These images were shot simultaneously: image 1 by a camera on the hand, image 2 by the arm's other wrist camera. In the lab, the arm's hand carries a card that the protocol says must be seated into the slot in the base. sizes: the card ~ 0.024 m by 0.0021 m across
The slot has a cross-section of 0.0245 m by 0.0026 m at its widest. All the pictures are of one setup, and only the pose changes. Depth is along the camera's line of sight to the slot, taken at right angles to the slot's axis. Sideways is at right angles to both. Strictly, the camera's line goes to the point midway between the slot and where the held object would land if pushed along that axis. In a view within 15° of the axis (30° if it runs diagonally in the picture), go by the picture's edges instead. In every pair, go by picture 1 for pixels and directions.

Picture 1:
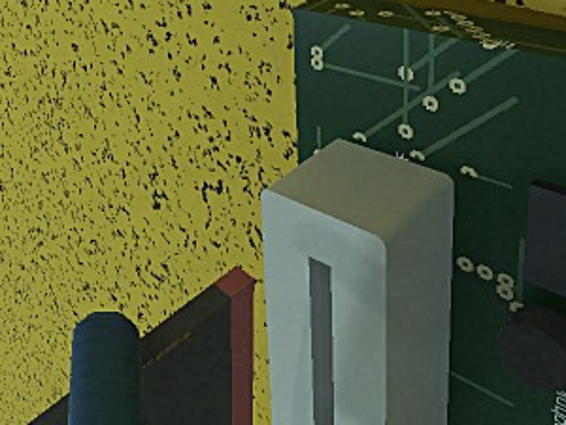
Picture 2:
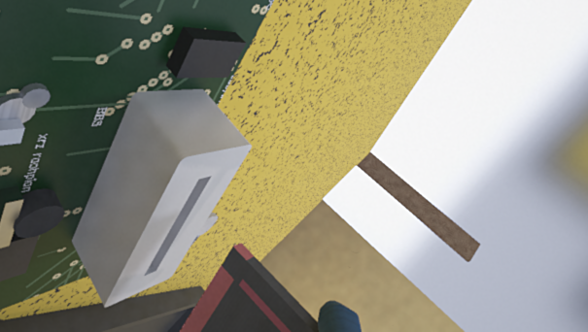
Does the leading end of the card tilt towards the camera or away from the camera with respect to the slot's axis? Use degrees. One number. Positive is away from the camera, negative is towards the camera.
-7

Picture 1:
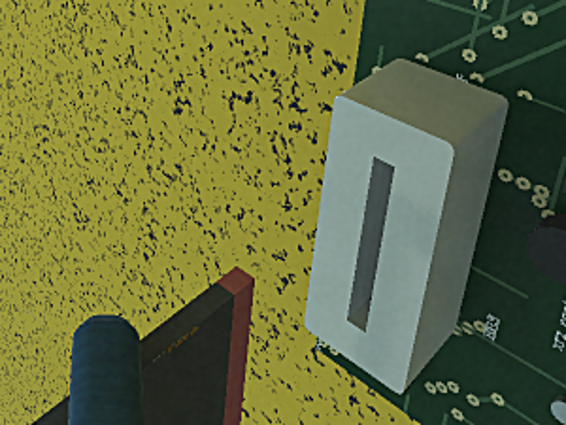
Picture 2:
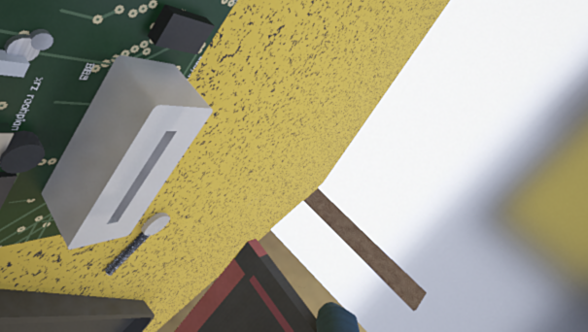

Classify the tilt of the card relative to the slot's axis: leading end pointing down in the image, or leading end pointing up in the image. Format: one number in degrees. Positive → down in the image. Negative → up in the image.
0

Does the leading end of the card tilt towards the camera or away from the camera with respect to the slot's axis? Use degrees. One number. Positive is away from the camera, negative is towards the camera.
0

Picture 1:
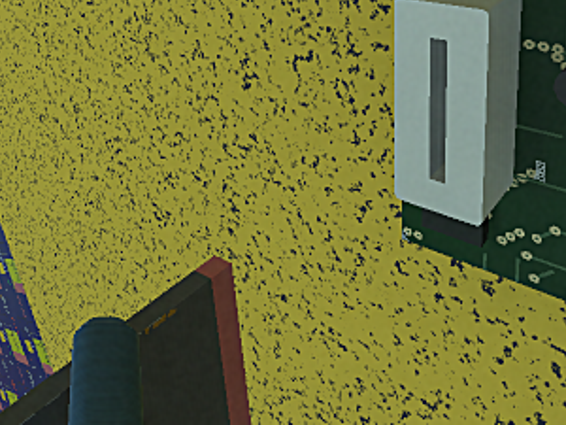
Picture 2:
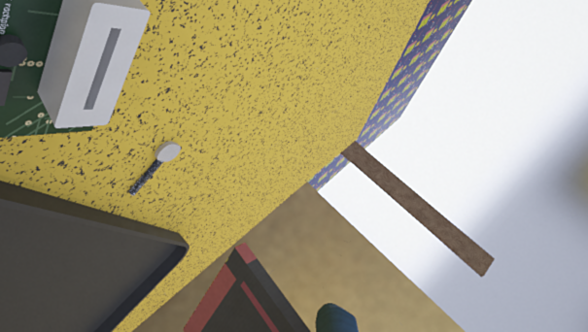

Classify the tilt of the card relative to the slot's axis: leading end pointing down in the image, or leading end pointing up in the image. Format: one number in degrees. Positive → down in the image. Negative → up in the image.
3

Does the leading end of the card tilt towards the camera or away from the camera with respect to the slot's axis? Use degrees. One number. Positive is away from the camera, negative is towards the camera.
-1

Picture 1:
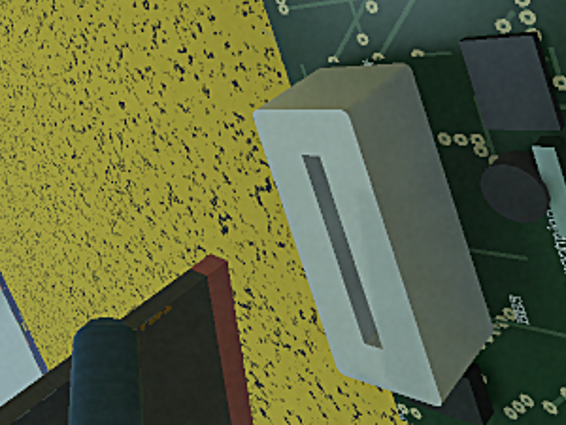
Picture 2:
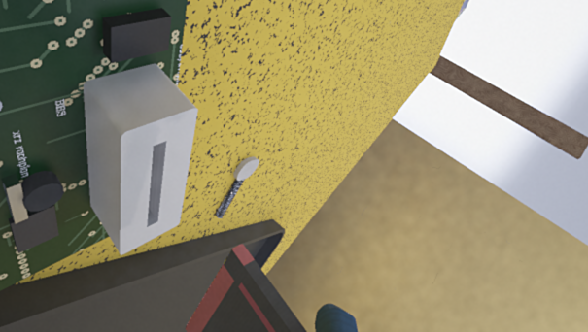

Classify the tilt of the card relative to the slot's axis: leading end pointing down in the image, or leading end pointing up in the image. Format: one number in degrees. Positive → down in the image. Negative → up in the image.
2

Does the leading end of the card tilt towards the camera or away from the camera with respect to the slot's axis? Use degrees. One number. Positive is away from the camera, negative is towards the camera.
3
